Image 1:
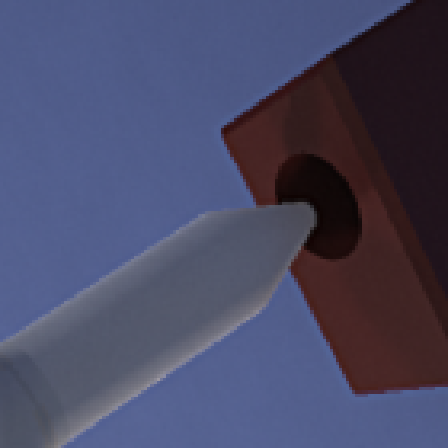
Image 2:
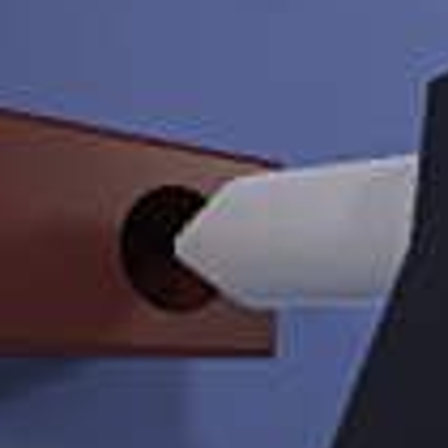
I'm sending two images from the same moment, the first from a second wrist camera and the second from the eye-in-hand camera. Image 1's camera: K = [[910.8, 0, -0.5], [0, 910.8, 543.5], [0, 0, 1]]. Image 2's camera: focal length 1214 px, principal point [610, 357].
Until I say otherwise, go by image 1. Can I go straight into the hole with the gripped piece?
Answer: Yes. It's lined up and straight, so guide it straight in.
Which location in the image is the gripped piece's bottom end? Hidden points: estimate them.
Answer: [305, 214]
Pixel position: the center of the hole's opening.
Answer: [316, 208]
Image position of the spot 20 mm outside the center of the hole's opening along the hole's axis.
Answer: [226, 269]
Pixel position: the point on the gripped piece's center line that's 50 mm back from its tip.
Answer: [70, 369]
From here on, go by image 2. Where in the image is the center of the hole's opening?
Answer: [178, 249]
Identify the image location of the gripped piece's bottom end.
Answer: [188, 247]
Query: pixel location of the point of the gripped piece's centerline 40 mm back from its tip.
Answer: [371, 233]
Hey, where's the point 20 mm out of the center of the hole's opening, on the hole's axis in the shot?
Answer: [261, 241]
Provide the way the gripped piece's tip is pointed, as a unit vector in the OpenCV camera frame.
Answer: [-0.81, -0.01, 0.59]
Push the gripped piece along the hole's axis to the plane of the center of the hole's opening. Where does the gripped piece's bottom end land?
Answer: [179, 248]
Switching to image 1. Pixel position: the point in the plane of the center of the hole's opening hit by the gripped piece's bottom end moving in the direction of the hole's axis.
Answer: [315, 207]
